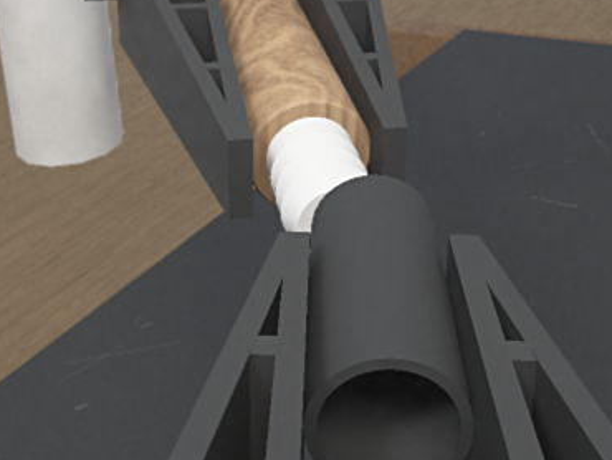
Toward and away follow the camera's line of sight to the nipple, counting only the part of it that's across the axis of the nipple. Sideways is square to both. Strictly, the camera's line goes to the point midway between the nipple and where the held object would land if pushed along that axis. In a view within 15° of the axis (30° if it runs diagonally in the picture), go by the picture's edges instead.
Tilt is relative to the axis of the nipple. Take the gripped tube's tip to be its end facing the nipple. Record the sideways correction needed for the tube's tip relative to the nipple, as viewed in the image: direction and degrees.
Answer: Left, 11°
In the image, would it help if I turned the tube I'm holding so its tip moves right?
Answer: No
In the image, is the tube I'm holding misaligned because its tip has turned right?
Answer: Yes
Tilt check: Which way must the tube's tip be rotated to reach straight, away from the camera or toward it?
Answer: The tip must be rotated 5° toward the camera.
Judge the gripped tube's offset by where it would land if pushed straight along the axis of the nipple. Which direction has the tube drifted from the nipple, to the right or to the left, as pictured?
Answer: It has drifted to the right.
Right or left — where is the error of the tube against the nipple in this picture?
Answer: Right
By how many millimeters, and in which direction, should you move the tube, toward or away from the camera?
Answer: 1.9 mm toward the camera
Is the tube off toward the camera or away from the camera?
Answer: away from the camera
